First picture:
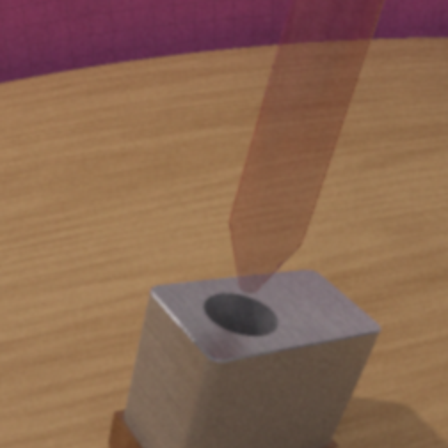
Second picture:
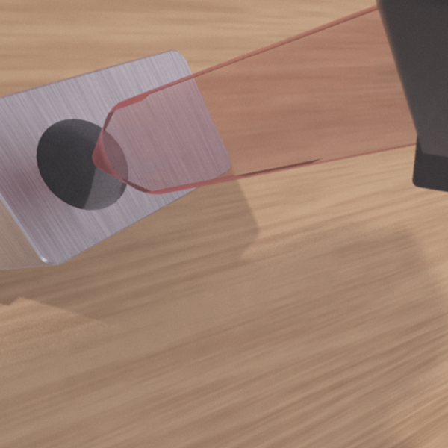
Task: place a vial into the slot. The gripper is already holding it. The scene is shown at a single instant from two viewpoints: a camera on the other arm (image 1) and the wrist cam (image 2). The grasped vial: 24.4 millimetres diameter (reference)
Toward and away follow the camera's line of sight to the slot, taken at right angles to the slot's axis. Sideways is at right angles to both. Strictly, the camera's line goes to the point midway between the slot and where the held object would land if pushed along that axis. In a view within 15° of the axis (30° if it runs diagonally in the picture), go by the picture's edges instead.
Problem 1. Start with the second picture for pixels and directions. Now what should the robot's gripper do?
It's lined up and straight, so slide it straight in.
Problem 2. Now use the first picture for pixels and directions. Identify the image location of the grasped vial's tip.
(247, 288)
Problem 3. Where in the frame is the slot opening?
(241, 313)
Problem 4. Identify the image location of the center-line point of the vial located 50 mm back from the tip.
(291, 148)
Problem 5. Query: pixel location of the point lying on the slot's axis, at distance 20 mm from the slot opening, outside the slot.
(256, 263)
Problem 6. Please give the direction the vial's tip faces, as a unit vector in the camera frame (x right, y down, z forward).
[-0.24, 0.78, 0.57]
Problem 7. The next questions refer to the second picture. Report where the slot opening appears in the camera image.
(85, 165)
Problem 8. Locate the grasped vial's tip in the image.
(103, 159)
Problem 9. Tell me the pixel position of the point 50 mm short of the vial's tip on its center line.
(223, 126)
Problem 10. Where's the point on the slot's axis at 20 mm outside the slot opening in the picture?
(124, 154)
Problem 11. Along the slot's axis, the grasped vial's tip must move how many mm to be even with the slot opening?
10.1 mm
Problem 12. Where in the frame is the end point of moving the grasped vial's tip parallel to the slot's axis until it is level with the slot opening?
(84, 165)
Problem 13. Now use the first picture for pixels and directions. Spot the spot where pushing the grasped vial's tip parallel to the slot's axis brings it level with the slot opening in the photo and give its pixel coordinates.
(240, 313)
